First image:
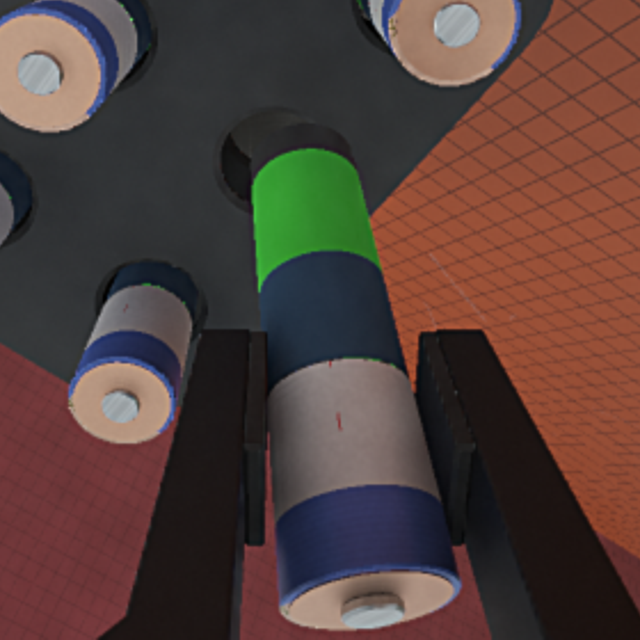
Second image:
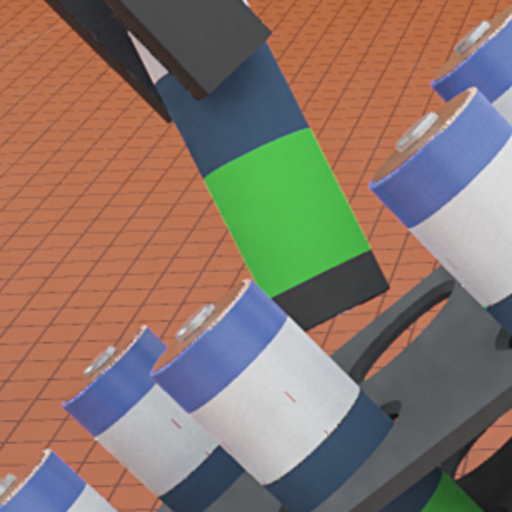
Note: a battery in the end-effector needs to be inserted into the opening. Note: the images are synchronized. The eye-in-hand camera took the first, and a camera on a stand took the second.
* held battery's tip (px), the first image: [301, 161]
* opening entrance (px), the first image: [273, 164]
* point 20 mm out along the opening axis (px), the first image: [272, 212]
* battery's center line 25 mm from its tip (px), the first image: [319, 275]
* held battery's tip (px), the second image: [338, 315]
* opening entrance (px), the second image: [399, 332]
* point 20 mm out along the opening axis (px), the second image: [309, 240]
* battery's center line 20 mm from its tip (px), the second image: [280, 200]
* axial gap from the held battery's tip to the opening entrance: 0.0079 m
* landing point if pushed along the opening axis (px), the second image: [374, 350]
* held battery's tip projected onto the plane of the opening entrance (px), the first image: [300, 145]
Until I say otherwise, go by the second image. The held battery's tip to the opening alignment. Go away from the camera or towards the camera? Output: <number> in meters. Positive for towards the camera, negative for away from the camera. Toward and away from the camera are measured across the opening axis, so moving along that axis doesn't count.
0.0042
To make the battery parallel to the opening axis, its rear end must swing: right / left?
left
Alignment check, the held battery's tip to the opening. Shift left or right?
right
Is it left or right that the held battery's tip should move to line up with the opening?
right
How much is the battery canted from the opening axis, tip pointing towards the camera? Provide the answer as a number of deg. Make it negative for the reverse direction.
9
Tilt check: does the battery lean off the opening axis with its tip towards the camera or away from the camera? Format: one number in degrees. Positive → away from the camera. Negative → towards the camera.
-9
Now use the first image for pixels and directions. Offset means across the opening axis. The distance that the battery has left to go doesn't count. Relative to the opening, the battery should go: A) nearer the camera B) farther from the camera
B
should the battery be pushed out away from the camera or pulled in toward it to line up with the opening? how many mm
pushed out away from the camera, 3.7 mm
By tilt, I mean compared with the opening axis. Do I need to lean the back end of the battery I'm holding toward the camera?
Yes.
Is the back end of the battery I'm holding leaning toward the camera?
No.
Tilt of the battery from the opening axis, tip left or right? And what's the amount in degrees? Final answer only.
4 degrees left
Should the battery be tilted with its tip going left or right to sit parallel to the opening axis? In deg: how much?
4 degrees right
